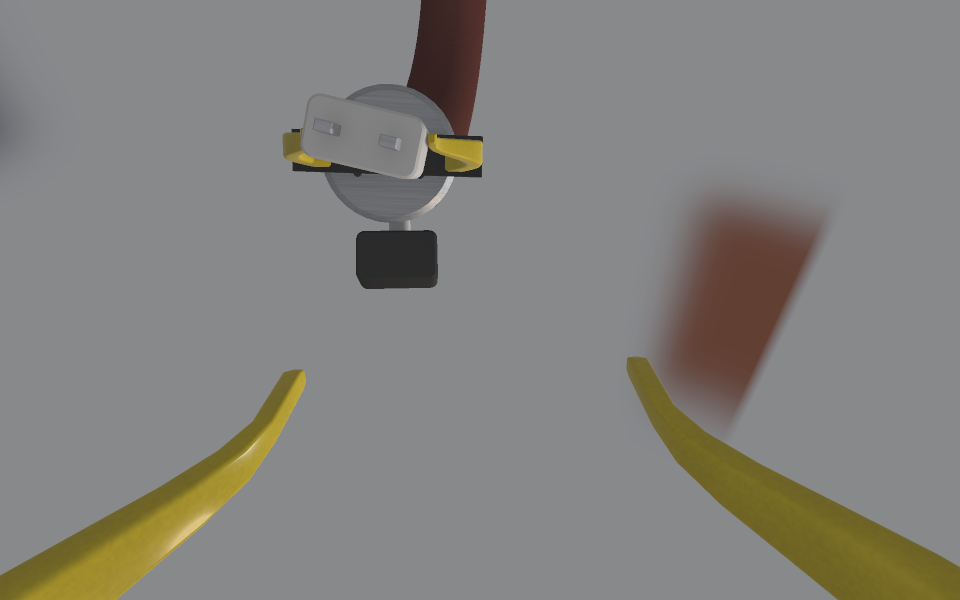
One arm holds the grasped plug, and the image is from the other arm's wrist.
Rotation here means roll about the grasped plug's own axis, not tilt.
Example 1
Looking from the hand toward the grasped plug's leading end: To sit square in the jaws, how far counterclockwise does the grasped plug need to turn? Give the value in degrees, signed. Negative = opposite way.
-11
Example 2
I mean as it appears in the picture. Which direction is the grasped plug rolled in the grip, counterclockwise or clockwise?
clockwise
